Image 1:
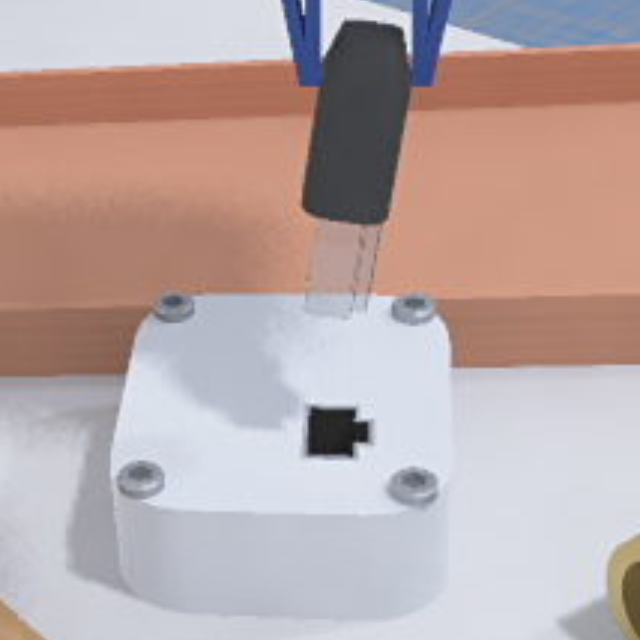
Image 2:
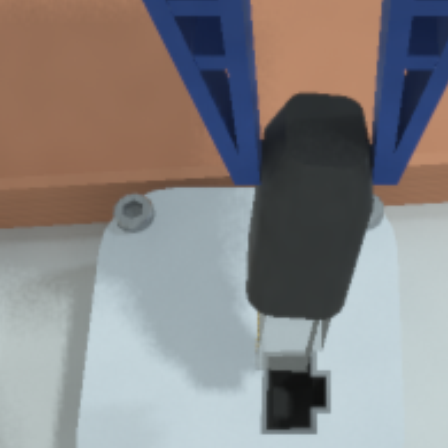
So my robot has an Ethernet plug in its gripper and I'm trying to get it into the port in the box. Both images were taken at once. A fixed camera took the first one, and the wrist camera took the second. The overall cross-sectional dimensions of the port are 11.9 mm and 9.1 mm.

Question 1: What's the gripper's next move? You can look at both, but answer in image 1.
Tilt the Ethernet plug's rear end 10° to the left and 10° toward the viewer, pivoting on its tip. Then slide it straight in.
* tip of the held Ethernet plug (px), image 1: (327, 301)
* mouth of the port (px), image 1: (331, 431)
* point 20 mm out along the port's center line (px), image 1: (328, 320)
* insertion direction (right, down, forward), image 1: [0.10, 0.85, 0.52]
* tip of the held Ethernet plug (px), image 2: (281, 333)
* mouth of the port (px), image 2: (289, 391)
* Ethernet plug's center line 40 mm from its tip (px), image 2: (325, 130)
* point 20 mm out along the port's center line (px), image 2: (282, 343)
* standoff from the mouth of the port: 23.3 mm
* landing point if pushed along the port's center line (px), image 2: (289, 391)
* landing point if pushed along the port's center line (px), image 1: (331, 431)
